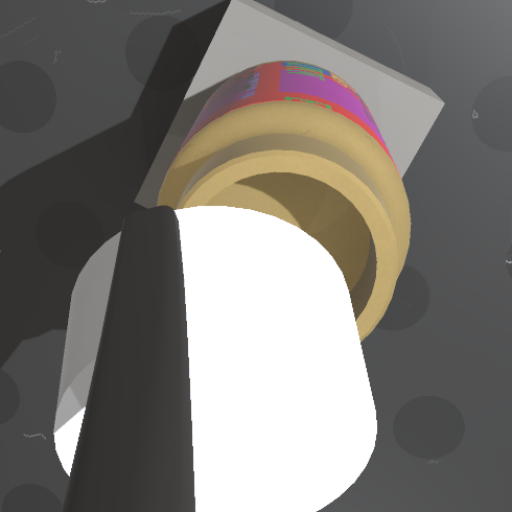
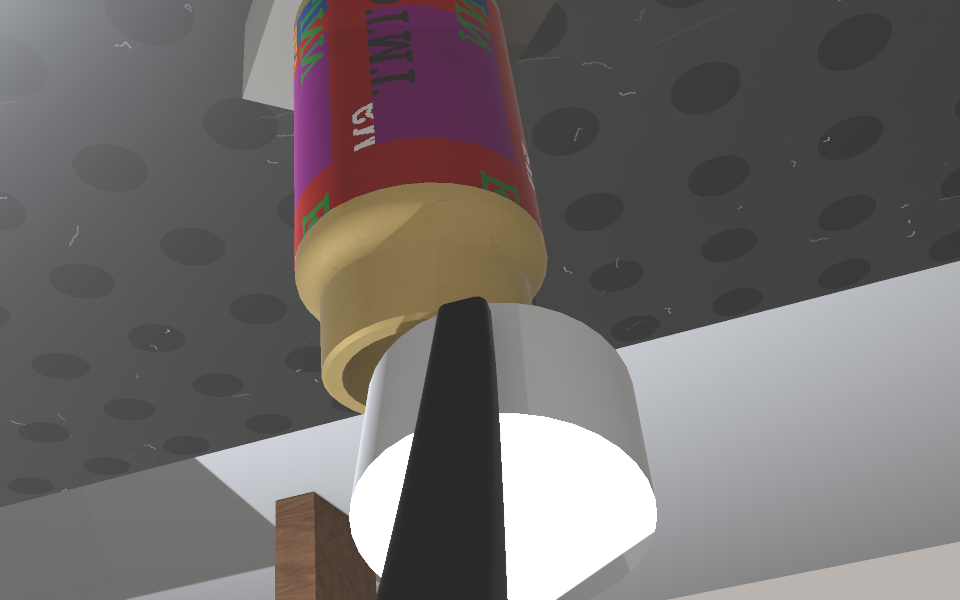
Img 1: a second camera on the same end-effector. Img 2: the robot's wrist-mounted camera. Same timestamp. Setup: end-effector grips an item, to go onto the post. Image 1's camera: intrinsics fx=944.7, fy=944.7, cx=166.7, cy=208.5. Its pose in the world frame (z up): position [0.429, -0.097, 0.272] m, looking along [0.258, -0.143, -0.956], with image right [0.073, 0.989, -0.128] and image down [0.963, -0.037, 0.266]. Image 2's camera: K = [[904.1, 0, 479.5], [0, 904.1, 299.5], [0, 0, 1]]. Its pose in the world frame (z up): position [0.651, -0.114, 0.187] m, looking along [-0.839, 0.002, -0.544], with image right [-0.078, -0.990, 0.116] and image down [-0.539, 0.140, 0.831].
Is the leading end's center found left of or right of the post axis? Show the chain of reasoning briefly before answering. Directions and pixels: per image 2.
Leading end at [500, 408], post at [433, 374]
Gap along the axis ≈ 12.5 mm
Pushed straight on, it lands at [492, 352]
Its miss has a component of 61.8 px right
Scale that way ≈ 4.95 px/mm
Offset = 61.8 / 4.95 = 12.5 mm
=> right
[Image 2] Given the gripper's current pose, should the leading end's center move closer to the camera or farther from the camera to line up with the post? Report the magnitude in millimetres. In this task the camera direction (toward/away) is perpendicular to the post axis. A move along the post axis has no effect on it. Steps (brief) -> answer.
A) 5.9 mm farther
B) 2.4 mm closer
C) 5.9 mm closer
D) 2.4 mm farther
Image 2: leading end at [500, 408], post at [433, 374]
Image 1: leading end at [209, 317], post at [279, 265]
Let g be the gap along the axis, d the offset away from image 2's camera, and s the offset to the right in image 2
s ≈ 12.5 mm
In image 2 it looks 7.9 mm out along the axis: 0.88 g + 0.48 d - 0.02 s = 7.9
In image 1 it looks 10.2 mm out along the axis: 0.32 g - 0.95 d + 0.05 s = 10.2
Solving: g = 12.5 mm, d = -5.9 mm
=> A
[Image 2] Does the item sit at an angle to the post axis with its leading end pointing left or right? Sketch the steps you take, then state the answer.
Leading end at [500, 408]
10 mm back along its center line: [501, 446]
If it were straight, that would be at [507, 456]
The difference has a component of 5.4 px left
At about 5.41 px/mm, that's 5.4 / 5.41 = 1.0 mm
Its back end leans asin(1.0 / 10) = 6° that way, so its leading end points right
=> right
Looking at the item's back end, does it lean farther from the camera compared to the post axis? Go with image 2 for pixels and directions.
no
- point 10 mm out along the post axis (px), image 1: [278, 283]
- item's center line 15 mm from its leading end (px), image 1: [212, 378]
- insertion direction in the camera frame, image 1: [0.13, -0.27, 0.96]
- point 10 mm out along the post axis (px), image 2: [437, 418]
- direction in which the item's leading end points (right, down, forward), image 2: [0.01, -0.59, 0.81]
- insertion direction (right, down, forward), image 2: [-0.12, -0.83, 0.54]
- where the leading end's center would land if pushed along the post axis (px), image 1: [214, 293]
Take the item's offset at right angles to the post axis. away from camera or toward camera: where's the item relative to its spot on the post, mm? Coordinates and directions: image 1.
away from camera, 7.7 mm
